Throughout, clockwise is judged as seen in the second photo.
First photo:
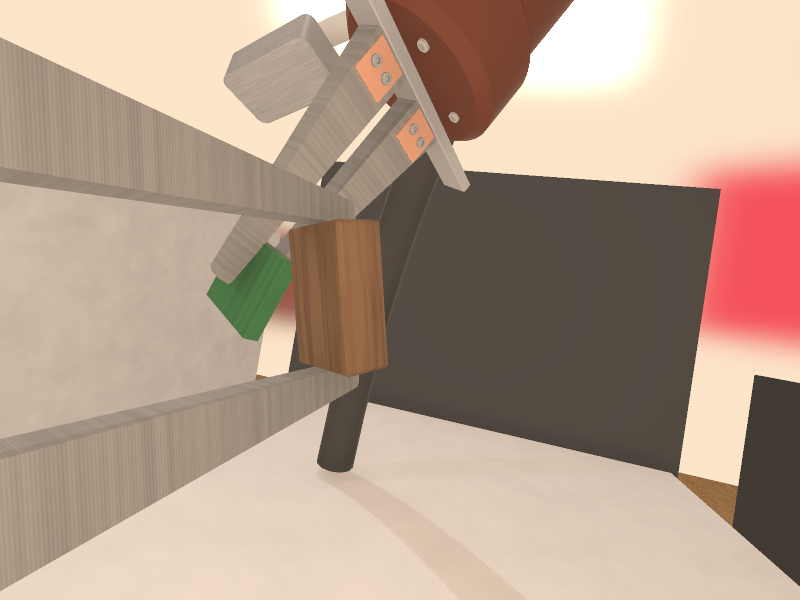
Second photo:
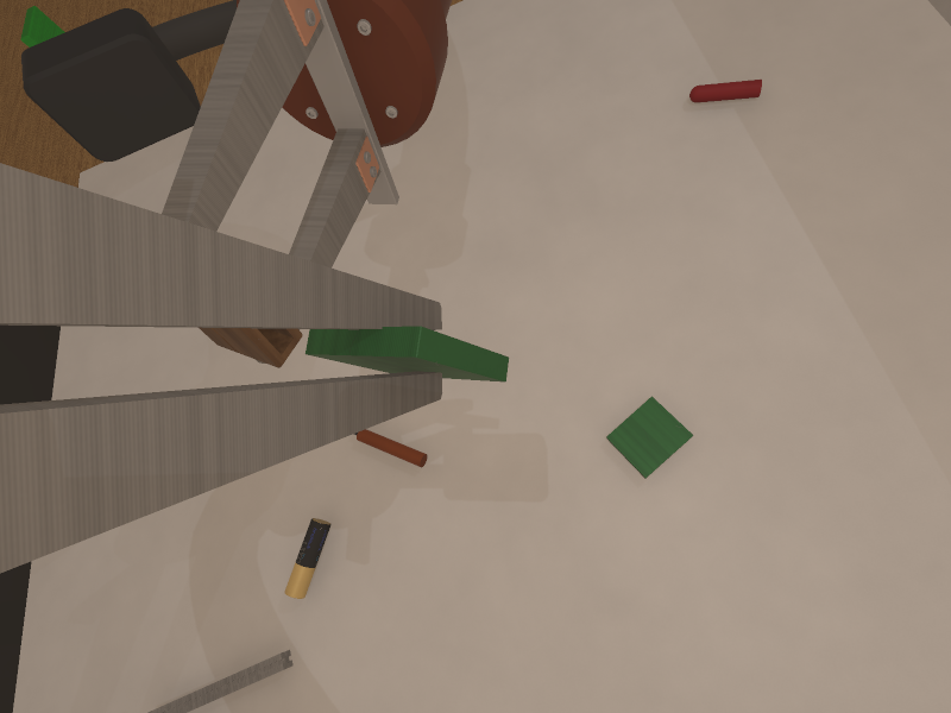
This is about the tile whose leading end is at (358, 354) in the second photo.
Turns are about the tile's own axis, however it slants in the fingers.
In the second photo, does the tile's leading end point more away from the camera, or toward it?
Away
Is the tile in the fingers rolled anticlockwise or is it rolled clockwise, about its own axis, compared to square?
Clockwise
